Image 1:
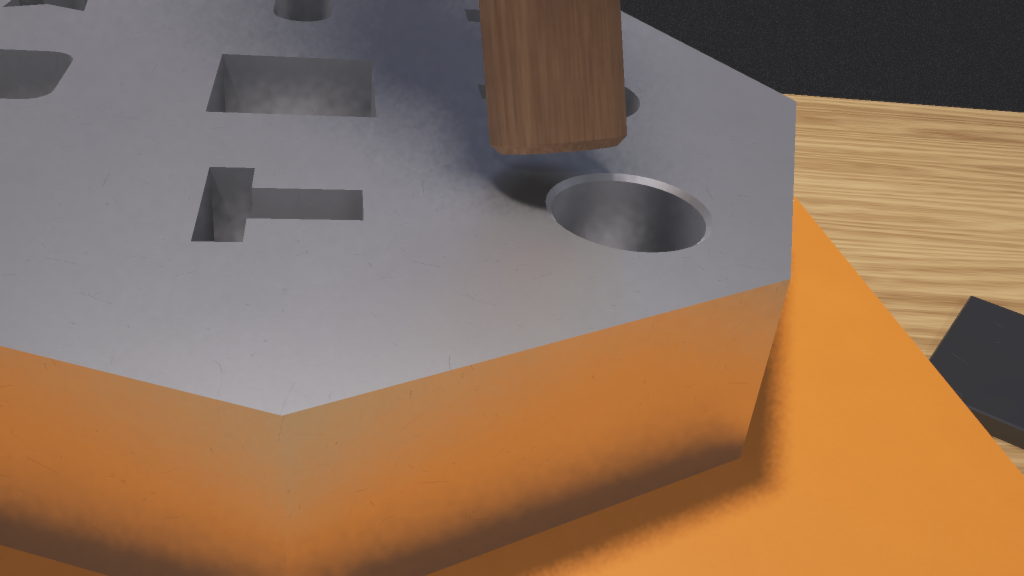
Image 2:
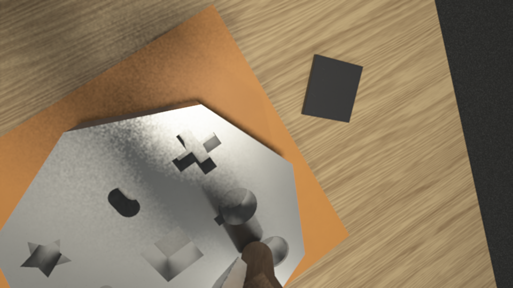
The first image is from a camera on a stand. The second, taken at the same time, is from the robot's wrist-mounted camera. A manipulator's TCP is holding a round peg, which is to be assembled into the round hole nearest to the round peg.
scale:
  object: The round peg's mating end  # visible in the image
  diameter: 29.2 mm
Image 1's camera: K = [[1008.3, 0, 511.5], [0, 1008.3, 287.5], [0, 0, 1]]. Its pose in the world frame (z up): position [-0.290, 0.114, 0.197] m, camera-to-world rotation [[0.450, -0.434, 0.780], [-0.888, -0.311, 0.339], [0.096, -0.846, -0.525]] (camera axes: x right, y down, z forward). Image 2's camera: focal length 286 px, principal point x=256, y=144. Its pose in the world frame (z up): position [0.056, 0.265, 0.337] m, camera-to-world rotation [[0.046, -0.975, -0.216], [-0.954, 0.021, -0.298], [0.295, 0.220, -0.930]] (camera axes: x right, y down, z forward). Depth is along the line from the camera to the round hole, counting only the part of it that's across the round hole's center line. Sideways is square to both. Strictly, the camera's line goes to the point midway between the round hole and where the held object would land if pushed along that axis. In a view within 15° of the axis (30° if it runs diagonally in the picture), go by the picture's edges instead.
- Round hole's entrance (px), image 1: x=629, y=210
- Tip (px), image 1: x=558, y=149
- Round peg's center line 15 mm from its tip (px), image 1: x=554, y=77
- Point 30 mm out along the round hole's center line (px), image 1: x=653, y=71
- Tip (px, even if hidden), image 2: x=256, y=256
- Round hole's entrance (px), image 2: x=272, y=252
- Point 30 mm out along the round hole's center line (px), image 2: x=284, y=271
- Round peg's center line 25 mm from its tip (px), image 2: x=256, y=266
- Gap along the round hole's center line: 7 mm
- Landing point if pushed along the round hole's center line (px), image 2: x=254, y=251
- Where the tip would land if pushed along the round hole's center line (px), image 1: x=554, y=179
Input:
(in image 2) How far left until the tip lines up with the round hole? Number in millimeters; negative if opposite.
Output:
-15
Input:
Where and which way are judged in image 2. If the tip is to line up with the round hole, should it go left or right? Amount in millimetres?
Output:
15 mm right
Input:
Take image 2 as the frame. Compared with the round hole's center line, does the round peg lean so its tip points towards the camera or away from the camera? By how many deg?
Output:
21 degrees away
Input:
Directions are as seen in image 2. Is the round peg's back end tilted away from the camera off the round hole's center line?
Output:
No
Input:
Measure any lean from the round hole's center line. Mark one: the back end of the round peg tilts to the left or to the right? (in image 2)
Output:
left
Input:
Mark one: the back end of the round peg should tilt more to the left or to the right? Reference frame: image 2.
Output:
right
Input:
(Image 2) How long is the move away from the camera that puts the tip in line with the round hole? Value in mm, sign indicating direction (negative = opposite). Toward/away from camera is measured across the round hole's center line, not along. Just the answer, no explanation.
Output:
+12
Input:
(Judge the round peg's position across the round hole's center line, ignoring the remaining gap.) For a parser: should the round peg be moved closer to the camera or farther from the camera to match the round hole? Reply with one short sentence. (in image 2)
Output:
It should be moved farther from the camera.
